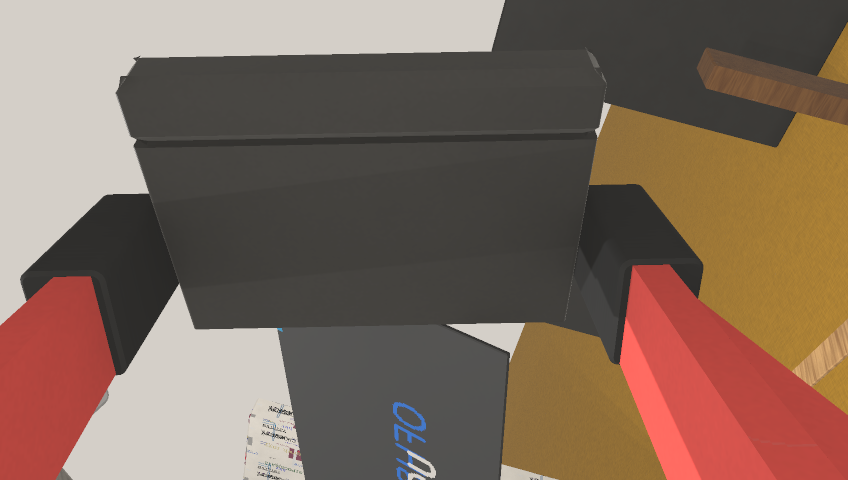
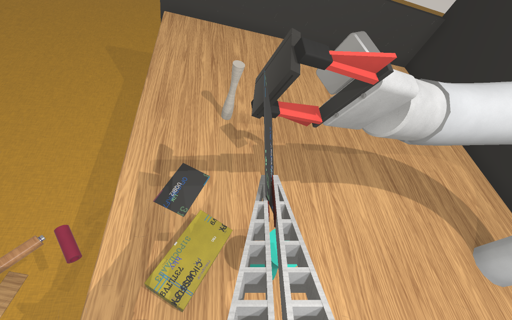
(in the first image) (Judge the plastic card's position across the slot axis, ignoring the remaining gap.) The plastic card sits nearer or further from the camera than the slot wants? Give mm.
Further, 5.1 mm.
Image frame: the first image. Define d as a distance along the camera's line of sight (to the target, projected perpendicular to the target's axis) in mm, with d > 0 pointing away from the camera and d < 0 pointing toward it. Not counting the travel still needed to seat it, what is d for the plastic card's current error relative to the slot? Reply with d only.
5.1
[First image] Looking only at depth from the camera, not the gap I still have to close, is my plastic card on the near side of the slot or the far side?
It's on the far side.
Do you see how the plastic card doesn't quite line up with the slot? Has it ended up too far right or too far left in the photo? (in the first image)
It's ended up too far left.
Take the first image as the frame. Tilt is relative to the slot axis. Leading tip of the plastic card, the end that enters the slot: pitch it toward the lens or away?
Toward the lens
